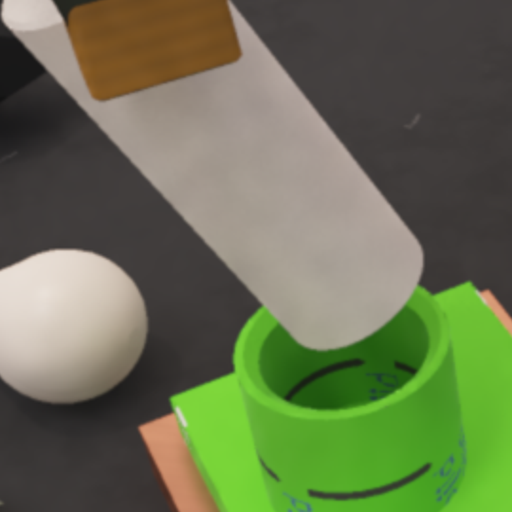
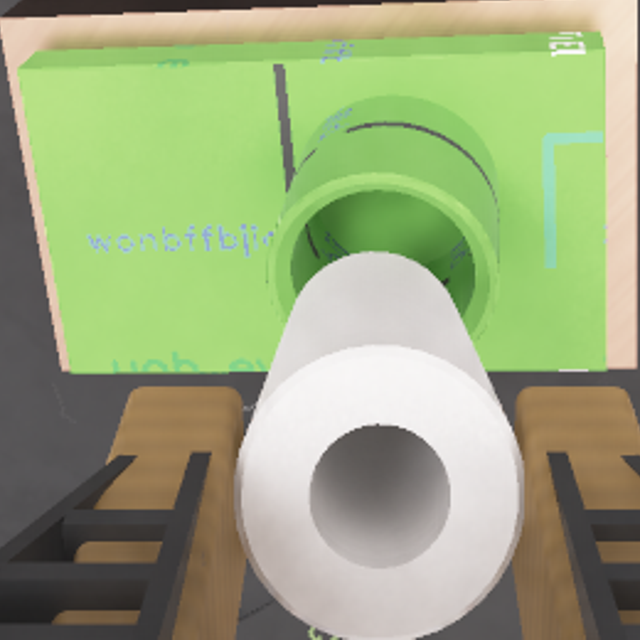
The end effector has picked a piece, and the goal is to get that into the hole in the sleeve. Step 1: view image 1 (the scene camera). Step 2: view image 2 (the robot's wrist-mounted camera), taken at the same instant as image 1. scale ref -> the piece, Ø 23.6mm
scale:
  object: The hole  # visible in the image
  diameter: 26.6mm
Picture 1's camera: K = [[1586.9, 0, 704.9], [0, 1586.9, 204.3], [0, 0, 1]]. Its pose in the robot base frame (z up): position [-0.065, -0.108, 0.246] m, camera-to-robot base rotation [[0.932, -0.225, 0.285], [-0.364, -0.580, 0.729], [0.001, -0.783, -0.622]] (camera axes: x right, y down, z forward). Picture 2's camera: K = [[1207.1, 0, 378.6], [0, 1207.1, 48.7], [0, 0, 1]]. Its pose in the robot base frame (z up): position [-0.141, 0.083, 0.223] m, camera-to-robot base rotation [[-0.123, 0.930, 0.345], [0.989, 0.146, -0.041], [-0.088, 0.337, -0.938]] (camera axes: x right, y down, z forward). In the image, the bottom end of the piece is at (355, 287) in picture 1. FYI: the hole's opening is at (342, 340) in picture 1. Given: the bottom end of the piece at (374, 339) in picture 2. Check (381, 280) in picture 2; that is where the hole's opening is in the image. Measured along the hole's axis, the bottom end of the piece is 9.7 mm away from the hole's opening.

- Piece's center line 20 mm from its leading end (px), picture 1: (282, 202)
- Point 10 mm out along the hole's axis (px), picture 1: (333, 292)
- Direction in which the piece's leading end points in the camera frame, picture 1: [0.38, 0.66, 0.65]
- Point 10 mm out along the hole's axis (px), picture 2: (374, 319)
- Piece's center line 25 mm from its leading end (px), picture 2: (375, 381)
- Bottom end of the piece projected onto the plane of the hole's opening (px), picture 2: (380, 301)
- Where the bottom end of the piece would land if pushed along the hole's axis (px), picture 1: (363, 333)
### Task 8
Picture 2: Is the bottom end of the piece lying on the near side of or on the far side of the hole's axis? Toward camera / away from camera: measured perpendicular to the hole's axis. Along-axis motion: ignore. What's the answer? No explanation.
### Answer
Far side
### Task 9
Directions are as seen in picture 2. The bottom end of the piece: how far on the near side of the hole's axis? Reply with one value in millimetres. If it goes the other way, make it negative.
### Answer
-3.3
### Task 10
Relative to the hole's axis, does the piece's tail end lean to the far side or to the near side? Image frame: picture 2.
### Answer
Near side
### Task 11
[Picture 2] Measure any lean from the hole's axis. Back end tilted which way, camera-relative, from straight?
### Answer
Toward the camera.
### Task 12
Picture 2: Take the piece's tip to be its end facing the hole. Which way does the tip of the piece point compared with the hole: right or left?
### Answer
Left
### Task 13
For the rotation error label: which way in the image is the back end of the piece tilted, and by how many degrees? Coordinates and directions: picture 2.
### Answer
Right, 2°
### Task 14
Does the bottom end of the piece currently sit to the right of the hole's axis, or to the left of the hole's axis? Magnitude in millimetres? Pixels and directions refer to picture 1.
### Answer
3.3 mm right
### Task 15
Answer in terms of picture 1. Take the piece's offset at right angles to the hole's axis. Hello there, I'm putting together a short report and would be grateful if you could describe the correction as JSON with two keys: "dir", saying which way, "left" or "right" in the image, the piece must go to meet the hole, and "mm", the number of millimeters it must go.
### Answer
{"dir": "left", "mm": 3.3}
